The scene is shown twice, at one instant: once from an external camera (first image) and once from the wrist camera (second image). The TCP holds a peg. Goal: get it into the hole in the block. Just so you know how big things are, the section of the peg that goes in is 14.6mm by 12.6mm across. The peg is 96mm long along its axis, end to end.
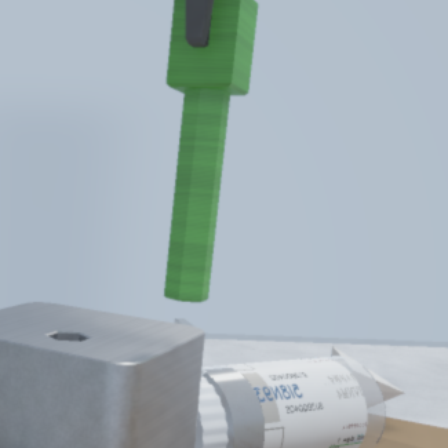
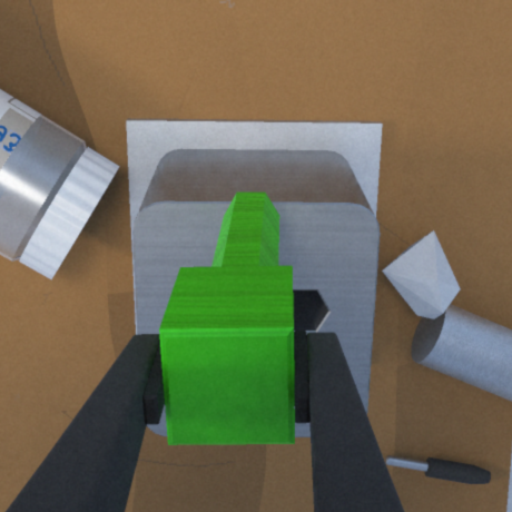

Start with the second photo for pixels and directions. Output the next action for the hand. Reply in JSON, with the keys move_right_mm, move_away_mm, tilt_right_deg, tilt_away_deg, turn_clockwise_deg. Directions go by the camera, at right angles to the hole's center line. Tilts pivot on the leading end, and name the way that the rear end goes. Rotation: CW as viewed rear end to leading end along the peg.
{"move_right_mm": 11.3, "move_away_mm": 35.5, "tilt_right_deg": 3, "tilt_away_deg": 0, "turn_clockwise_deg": 2}
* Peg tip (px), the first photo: [185, 299]
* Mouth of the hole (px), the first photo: [68, 336]
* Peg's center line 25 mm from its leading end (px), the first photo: [193, 223]
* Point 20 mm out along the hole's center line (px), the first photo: [72, 277]
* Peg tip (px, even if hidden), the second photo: [251, 214]
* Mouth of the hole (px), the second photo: [304, 311]
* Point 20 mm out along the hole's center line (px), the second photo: [308, 340]
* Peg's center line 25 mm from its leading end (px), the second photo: [247, 245]
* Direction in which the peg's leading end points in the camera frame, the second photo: [0.02, -0.37, 0.93]
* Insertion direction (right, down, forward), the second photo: [-0.03, -0.37, 0.93]
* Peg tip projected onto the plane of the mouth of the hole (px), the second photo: [251, 198]
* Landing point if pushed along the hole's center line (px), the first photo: [181, 345]
